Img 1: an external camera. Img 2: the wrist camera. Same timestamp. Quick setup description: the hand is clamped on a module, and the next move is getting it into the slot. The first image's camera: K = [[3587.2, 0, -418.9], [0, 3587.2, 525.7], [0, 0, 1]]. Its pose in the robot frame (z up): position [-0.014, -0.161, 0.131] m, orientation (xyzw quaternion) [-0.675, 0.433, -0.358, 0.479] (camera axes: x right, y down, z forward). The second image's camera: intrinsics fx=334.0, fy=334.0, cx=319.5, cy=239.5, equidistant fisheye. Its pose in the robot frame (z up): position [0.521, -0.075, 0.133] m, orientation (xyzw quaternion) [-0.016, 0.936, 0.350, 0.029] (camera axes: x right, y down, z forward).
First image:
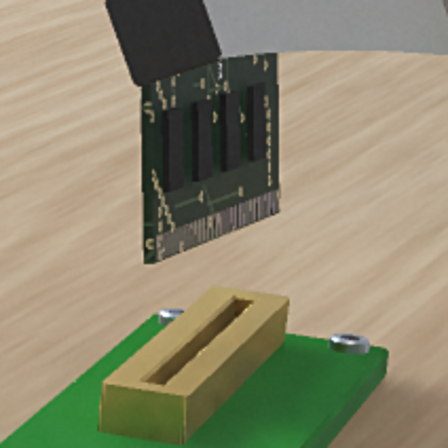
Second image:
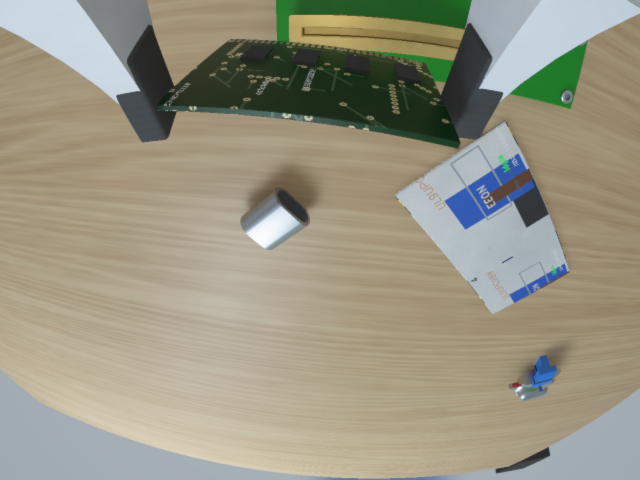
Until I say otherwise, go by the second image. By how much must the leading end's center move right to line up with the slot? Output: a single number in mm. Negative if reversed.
+23.8
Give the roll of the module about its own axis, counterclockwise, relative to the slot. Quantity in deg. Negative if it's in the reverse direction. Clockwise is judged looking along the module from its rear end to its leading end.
-6
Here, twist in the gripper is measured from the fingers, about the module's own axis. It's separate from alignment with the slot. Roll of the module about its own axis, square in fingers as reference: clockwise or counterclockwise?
Clockwise
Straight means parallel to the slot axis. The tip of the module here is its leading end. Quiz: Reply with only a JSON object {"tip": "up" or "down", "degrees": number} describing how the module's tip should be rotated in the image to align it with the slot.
{"tip": "down", "degrees": 8}
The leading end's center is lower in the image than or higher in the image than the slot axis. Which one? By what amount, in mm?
4.1 mm lower
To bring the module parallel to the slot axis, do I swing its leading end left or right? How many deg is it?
3° left
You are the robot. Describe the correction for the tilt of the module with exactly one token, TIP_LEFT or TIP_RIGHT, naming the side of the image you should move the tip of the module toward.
TIP_LEFT
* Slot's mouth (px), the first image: (201,337)
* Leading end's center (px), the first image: (214,237)
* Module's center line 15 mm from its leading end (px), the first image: (213,139)
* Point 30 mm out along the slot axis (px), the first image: (225,137)
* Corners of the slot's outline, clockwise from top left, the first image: (141,381), (237,295), (255,297), (162,384)
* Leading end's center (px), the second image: (326,47)
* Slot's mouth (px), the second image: (397,36)
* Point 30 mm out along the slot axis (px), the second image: (414,48)
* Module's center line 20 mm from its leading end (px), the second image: (319,67)
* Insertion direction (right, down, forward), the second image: [0.07, -0.65, 0.75]
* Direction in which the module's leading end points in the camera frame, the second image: [0.11, -0.75, 0.65]
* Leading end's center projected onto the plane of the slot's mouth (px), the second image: (328,43)
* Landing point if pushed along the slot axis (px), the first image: (207,303)
